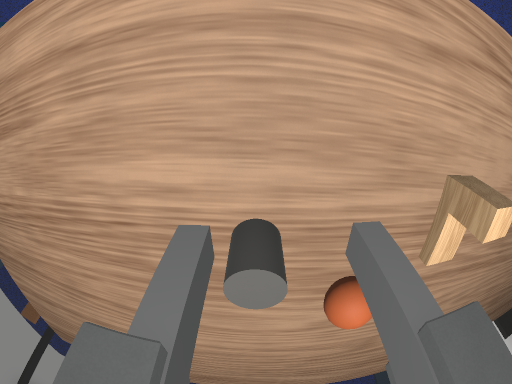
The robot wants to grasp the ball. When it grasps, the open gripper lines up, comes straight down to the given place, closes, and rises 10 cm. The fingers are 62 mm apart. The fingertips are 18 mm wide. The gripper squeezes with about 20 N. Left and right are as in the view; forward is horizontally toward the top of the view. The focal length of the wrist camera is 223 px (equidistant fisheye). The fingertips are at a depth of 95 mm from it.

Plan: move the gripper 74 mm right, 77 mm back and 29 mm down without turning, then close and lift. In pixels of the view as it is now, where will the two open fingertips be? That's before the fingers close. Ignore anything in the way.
(326, 294) and (393, 284)

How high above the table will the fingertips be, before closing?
31 mm

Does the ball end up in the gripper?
No.
